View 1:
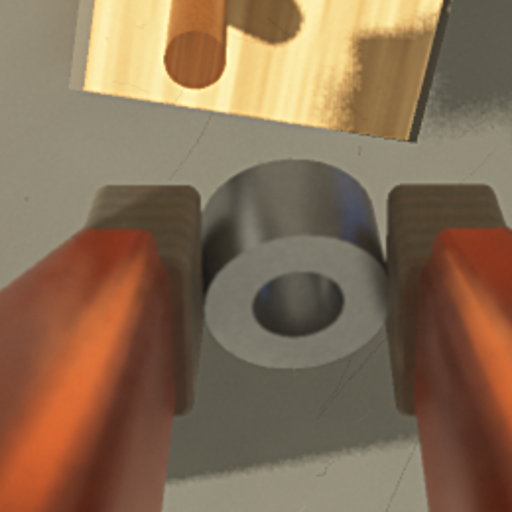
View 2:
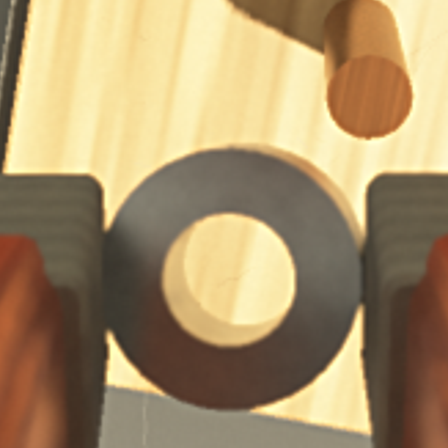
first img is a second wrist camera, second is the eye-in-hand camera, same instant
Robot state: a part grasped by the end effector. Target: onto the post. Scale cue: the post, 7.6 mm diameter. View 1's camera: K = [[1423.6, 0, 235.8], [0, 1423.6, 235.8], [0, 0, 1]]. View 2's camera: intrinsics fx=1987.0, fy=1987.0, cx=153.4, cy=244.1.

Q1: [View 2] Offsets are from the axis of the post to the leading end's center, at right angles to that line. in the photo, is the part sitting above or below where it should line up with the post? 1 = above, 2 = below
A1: 2

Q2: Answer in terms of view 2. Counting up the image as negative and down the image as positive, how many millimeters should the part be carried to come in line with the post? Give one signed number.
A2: -1.1 mm

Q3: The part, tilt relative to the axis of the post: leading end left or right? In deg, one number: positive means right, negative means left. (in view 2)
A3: 4

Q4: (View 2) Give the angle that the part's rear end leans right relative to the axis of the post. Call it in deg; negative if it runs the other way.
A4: -4

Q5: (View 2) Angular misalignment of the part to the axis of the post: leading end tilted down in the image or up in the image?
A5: Down

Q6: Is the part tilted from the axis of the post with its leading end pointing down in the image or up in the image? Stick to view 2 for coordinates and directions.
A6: Down

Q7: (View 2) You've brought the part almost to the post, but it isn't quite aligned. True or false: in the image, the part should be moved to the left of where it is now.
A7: False
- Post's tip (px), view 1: (195, 60)
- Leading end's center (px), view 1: (286, 225)
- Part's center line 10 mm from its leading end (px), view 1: (297, 300)
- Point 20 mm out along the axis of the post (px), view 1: (189, 130)
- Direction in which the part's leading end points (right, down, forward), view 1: [-0.07, -0.67, 0.74]
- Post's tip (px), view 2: (369, 97)
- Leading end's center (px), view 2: (244, 264)
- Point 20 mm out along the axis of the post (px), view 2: (378, 158)
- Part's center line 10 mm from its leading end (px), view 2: (229, 279)
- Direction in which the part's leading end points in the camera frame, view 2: [0.14, -0.08, 0.99]
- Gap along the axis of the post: 43.7 mm
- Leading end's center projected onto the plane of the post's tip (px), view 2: (256, 108)
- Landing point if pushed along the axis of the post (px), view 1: (276, 51)

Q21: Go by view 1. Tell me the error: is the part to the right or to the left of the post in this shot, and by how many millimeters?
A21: To the right, 9.9 millimeters

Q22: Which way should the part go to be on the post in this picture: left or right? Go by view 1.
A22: left
